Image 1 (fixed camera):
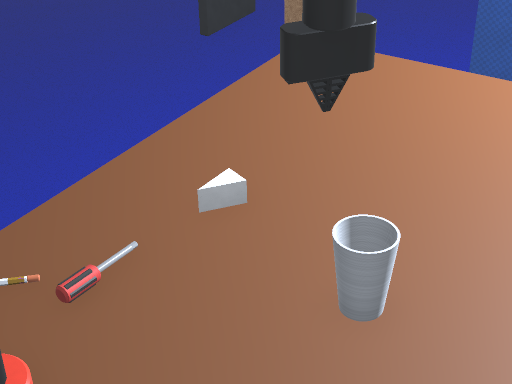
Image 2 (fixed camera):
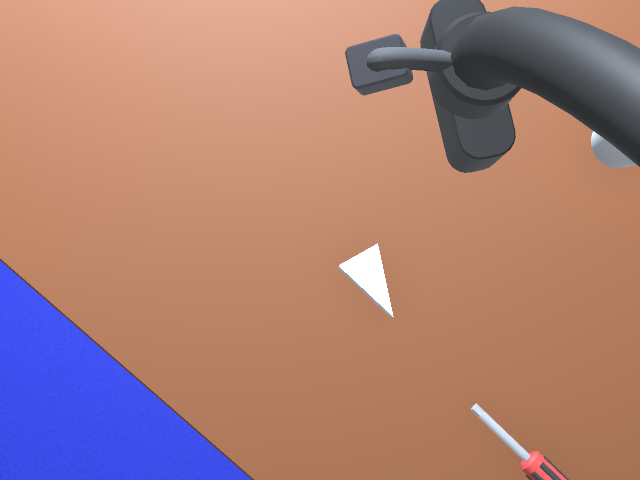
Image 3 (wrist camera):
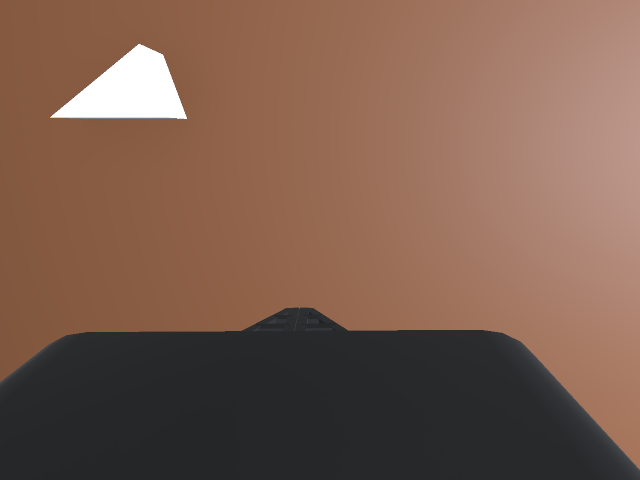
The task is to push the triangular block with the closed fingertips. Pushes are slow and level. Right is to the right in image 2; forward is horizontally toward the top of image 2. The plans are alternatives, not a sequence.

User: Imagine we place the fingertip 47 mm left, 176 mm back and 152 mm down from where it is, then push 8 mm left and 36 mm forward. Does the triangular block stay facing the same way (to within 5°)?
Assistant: No

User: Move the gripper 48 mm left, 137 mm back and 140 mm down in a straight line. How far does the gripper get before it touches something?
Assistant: About 179 mm
